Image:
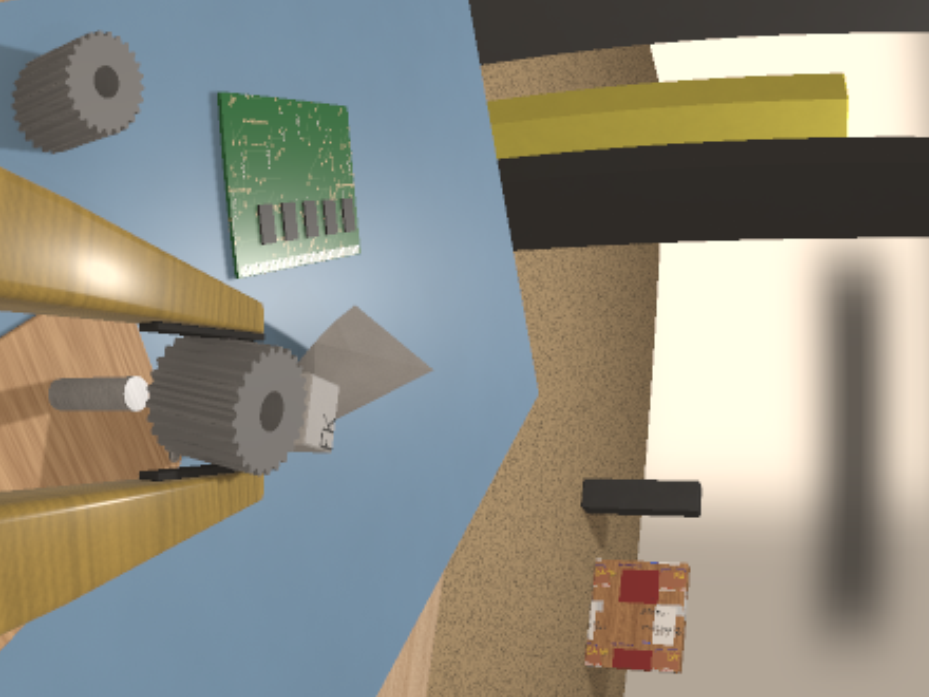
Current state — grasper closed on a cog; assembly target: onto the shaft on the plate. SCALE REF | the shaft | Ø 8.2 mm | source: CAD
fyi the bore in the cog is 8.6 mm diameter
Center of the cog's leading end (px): x=187, y=393
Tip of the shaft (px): x=136, y=393
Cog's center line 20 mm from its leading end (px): x=257, y=408
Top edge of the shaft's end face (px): x=136, y=376
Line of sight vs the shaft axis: 42.1°
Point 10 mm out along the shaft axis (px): x=165, y=393
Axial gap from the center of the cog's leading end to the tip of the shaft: 16.5 mm
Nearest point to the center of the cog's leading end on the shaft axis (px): x=185, y=393
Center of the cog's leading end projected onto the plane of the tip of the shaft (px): x=138, y=394
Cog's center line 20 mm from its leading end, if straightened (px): x=254, y=393

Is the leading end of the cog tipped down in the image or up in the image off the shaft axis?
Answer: Up

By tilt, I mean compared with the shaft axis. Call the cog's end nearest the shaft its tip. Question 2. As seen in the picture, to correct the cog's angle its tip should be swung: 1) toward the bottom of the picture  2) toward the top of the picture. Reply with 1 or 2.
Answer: 1

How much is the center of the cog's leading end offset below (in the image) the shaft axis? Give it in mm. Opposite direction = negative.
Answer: 0.1

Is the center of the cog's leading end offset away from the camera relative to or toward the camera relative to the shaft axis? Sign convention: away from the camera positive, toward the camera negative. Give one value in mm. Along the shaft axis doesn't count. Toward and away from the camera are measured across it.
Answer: 0.7

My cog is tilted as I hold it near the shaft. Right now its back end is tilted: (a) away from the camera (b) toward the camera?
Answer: a

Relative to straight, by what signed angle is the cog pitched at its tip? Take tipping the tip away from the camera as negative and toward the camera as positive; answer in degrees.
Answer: +3.1°
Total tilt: 9.8°
